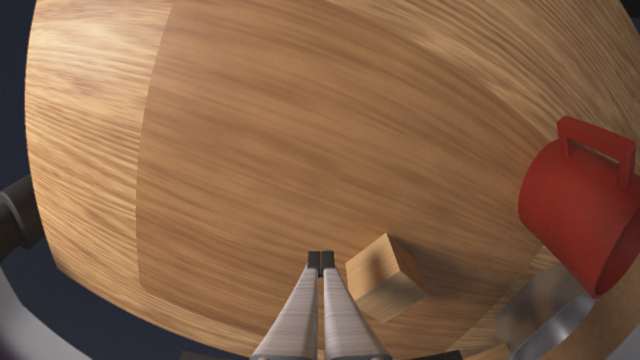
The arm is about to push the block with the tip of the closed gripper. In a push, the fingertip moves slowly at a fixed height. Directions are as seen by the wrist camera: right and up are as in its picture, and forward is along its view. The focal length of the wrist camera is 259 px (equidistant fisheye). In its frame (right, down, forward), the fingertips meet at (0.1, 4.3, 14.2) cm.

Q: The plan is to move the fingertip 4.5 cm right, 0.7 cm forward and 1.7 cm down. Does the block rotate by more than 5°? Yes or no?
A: Yes
